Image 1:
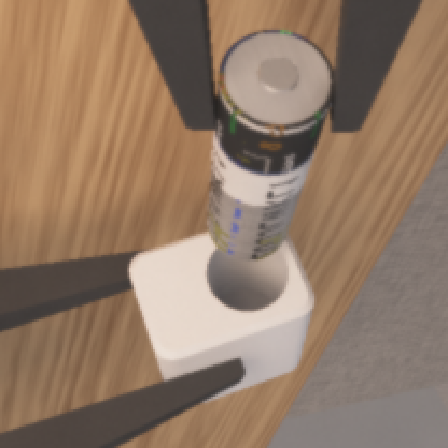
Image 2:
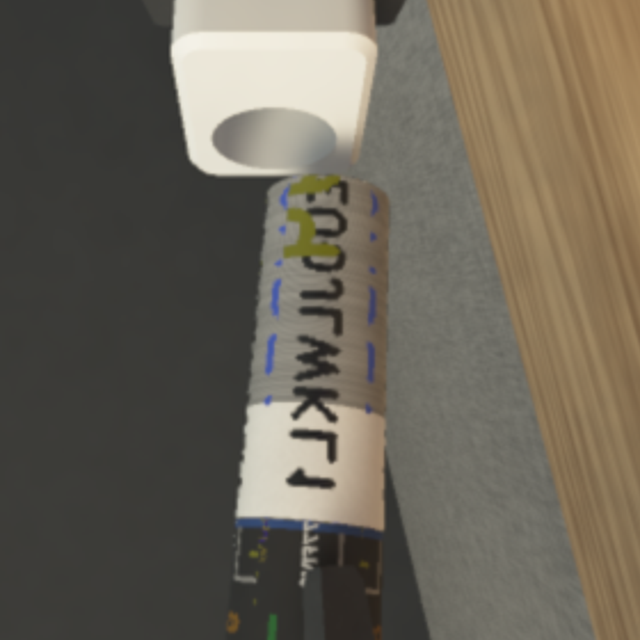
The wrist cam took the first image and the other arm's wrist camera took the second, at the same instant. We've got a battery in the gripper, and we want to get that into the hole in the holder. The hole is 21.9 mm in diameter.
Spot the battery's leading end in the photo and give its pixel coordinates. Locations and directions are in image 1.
[247, 223]
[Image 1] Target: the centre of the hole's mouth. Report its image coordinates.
[247, 272]
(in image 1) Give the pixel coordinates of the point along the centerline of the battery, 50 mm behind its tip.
[266, 131]
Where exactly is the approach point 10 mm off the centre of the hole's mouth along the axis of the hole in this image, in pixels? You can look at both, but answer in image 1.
[248, 257]
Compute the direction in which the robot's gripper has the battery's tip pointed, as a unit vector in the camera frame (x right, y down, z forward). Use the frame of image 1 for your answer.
[-0.12, 0.38, 0.92]
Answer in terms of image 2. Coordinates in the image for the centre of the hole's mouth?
[274, 140]
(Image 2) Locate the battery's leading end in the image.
[328, 198]
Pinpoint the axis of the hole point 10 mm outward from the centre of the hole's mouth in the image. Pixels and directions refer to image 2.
[274, 192]
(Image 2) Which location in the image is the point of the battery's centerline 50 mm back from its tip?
[309, 518]
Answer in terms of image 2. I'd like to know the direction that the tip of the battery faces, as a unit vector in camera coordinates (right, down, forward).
[0.08, -0.87, 0.49]
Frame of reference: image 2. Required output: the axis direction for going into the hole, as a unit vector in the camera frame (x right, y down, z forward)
[0.00, -0.85, 0.52]
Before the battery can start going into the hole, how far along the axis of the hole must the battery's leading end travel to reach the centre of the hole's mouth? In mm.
10 mm
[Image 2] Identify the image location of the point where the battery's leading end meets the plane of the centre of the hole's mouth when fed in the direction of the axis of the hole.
[326, 149]
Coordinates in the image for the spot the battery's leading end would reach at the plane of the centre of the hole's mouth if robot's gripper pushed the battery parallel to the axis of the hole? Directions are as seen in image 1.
[247, 238]
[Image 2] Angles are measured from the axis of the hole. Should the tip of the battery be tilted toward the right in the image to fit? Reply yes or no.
no
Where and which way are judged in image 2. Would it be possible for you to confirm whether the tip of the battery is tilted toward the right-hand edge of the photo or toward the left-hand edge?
It is tilted toward the right-hand edge.
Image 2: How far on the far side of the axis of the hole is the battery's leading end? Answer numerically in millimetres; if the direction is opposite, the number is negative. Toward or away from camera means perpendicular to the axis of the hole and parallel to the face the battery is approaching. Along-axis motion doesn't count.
+4
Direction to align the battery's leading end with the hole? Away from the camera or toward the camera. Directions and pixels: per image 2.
toward
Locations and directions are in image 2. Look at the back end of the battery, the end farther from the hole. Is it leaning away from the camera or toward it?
Away
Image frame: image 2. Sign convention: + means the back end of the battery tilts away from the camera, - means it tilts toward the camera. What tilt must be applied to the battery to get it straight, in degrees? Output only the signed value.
-2.0
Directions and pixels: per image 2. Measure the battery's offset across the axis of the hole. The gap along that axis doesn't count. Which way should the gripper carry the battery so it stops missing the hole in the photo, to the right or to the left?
It should carry it to the left.
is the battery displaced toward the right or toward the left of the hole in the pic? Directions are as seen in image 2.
toward the right
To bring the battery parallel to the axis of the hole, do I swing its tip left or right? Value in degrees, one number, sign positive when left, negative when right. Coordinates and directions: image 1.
-3.8
